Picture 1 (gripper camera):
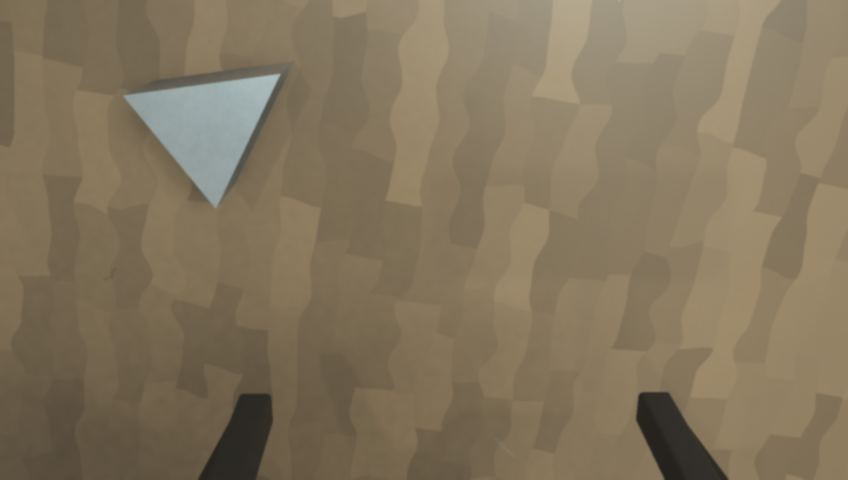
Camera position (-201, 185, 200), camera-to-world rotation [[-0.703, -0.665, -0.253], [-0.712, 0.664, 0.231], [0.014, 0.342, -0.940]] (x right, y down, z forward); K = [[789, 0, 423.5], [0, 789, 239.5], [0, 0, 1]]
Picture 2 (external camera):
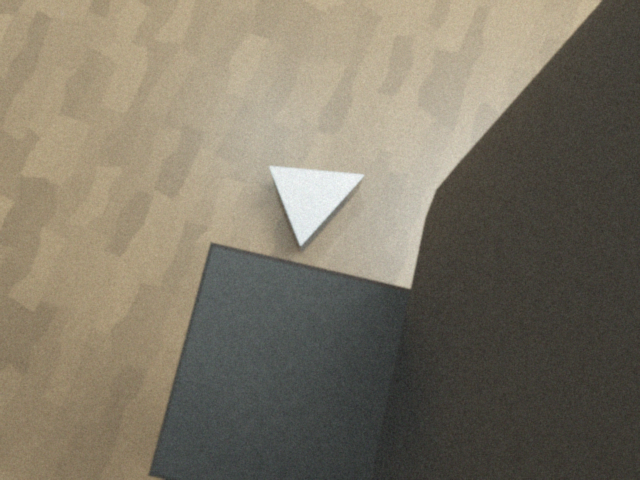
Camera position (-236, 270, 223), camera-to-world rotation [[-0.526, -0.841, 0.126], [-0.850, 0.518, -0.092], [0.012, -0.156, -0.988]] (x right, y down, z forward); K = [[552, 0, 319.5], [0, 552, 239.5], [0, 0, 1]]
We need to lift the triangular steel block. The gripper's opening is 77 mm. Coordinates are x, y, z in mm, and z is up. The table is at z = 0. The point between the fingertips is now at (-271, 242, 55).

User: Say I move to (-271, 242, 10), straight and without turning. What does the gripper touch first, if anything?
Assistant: Nothing

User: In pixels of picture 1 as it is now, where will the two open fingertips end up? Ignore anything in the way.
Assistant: (301, 315) and (591, 314)

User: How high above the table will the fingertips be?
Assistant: 10 mm

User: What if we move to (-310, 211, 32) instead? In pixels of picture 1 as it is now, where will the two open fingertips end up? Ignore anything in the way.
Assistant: (496, 376) and (812, 375)

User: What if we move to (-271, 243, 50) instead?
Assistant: (275, 395) and (628, 394)

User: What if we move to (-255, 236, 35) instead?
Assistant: (254, 301) and (592, 300)

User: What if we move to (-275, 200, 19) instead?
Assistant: (426, 231) and (741, 230)

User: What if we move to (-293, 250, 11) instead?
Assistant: (340, 386) and (622, 385)
